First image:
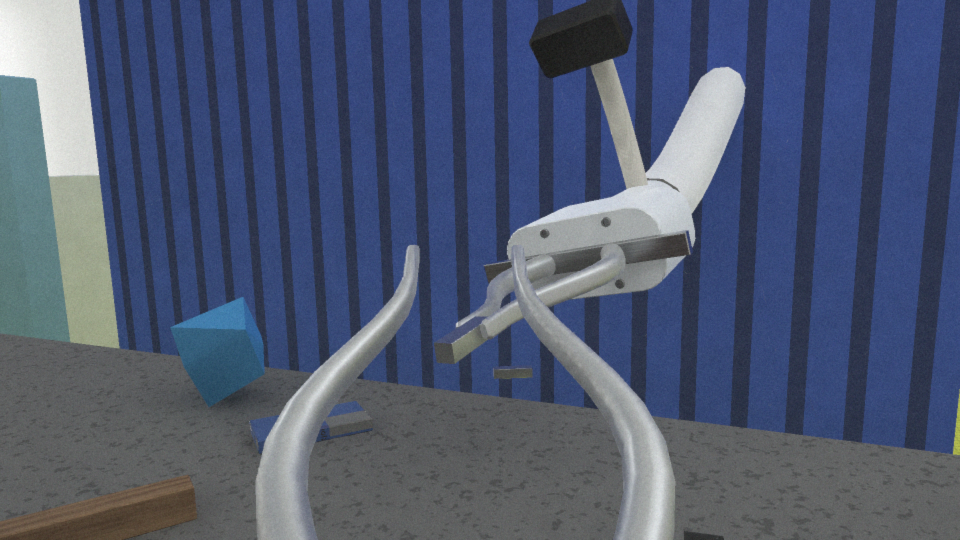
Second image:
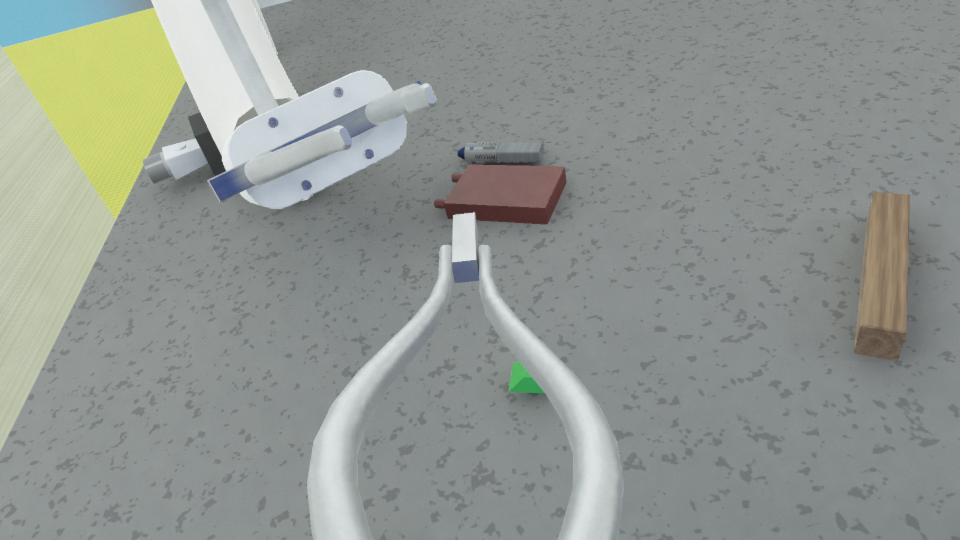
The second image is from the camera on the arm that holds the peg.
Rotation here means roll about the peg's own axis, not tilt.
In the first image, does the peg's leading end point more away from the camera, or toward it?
Toward
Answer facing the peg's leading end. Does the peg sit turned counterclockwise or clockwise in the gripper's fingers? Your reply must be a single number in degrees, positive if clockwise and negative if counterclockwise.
+7.5
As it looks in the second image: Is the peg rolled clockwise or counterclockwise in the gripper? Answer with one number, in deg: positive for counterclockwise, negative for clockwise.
+7.5
